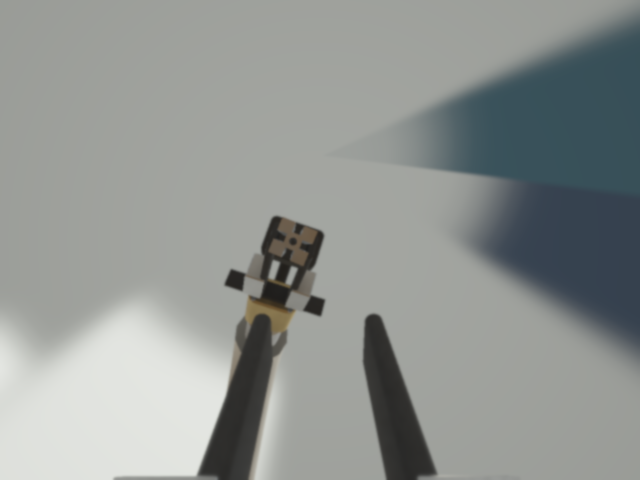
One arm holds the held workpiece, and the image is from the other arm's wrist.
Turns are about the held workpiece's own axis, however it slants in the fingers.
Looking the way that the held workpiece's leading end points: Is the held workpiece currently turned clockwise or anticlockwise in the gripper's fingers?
Anticlockwise

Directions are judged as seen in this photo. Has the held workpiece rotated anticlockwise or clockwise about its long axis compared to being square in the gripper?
Clockwise
